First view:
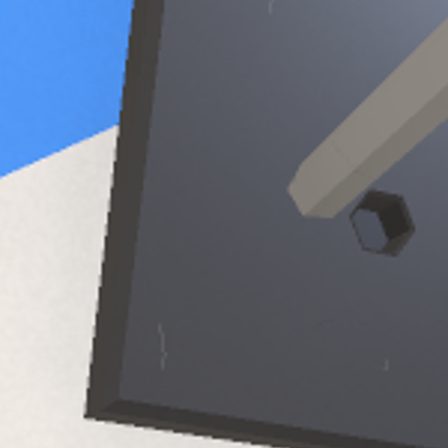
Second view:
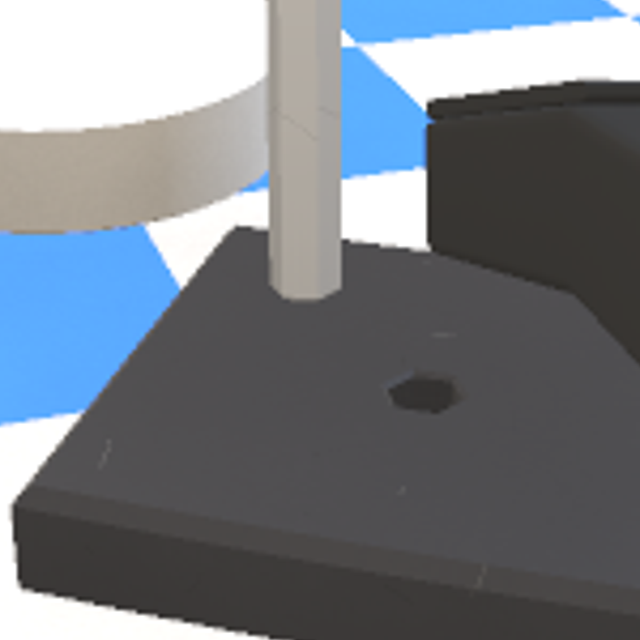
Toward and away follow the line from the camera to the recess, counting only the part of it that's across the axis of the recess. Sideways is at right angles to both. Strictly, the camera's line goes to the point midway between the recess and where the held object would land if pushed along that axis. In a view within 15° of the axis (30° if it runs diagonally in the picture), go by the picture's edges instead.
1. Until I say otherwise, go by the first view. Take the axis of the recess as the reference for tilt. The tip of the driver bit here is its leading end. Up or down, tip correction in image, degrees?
Up 4°
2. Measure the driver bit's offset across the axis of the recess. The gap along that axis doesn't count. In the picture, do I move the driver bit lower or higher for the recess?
Move it lower in the picture.
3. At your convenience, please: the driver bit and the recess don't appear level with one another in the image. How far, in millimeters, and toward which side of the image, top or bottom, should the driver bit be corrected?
Toward the bottom, 6.2 mm
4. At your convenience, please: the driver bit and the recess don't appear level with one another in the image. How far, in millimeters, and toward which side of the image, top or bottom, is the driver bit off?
Toward the top, 6.2 mm
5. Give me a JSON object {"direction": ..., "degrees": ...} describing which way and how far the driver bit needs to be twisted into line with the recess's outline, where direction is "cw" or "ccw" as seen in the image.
{"direction": "cw", "degrees": 8}
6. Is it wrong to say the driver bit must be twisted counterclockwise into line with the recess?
Yes
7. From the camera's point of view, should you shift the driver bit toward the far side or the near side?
The far side
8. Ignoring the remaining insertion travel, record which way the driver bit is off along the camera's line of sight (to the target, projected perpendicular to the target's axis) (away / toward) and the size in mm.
Toward, 8.4 mm
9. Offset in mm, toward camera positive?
8.4 mm
